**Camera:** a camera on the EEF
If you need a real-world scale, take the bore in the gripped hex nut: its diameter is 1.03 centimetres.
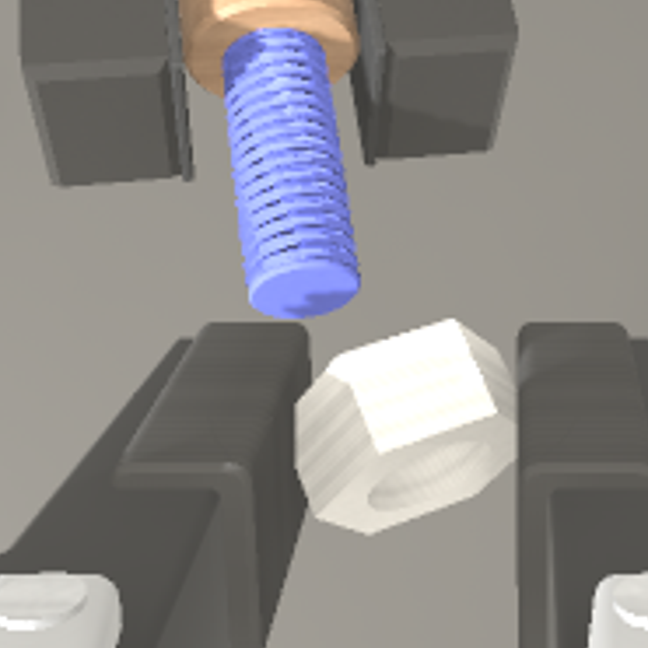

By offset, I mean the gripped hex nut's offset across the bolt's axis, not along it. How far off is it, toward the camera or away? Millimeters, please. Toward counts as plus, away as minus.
+5.2 mm
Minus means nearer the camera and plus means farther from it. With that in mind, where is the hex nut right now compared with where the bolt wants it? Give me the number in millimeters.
-5.2 mm
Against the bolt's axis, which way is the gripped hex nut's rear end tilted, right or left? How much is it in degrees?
Right, 13°
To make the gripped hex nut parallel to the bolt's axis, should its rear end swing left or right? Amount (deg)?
Left, 13°
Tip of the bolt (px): x=305, y=293
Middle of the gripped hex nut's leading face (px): x=389, y=382
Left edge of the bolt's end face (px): x=249, y=302
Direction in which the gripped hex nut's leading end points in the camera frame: [-0.40, -0.80, 0.45]
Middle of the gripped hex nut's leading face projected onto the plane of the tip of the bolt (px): x=369, y=254
